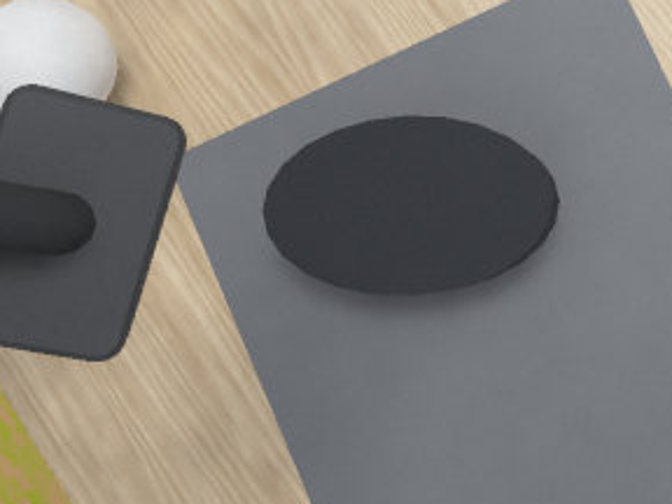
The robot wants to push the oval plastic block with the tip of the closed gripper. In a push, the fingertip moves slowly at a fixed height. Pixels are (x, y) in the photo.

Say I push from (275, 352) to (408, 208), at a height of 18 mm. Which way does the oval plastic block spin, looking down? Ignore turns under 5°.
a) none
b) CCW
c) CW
a
